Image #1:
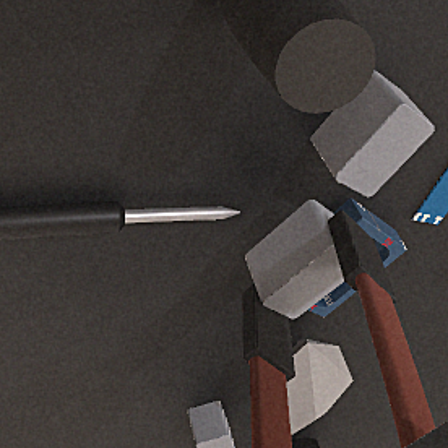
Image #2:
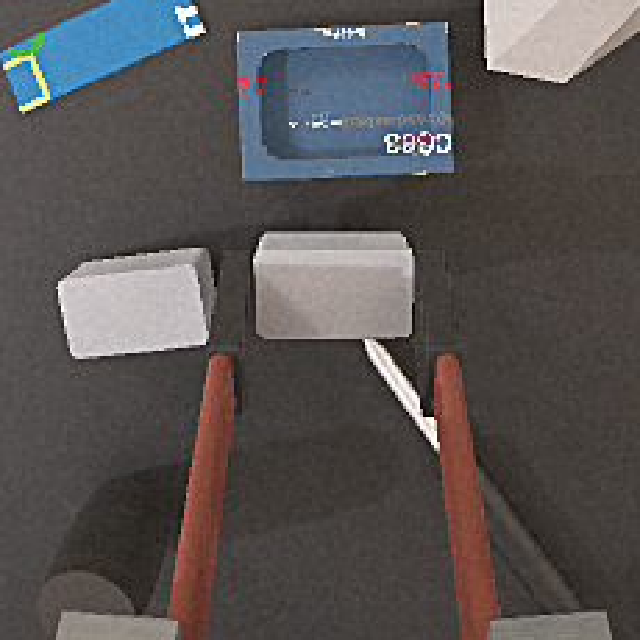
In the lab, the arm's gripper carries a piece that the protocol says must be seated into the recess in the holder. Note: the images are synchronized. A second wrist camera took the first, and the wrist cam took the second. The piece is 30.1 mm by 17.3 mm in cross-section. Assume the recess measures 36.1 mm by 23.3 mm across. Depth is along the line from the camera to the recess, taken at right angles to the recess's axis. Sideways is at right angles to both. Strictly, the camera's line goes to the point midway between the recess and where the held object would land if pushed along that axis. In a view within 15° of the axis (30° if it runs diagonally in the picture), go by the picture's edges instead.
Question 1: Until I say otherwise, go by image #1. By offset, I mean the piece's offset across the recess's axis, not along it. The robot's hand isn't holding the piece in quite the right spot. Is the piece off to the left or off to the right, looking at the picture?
It's off to the left.
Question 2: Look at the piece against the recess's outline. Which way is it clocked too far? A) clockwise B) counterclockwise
A
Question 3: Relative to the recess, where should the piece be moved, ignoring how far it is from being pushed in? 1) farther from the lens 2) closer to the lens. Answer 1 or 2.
1
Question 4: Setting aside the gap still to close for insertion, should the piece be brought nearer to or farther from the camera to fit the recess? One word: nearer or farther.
farther
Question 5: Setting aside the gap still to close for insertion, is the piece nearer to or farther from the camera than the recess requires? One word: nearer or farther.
nearer
